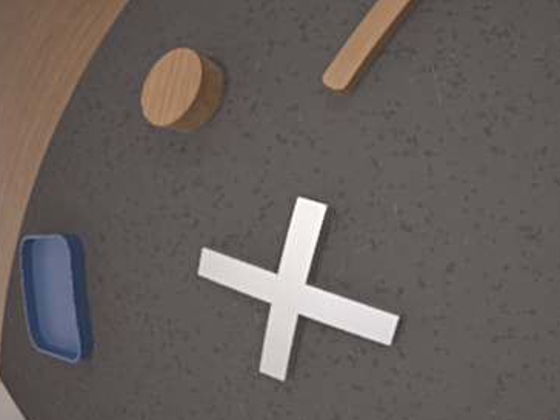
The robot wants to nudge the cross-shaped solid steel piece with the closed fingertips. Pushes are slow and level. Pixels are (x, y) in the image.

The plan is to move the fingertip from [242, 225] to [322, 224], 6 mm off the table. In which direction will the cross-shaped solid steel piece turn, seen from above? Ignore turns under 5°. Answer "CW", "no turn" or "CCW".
CW
